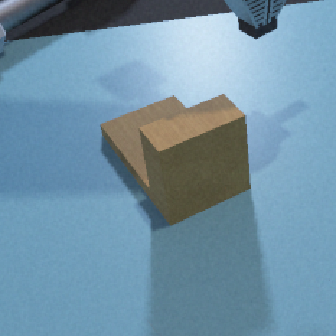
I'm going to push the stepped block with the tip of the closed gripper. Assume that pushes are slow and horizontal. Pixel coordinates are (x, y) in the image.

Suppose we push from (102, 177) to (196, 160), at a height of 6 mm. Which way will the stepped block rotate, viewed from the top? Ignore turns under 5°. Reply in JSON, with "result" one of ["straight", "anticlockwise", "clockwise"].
{"result": "clockwise"}
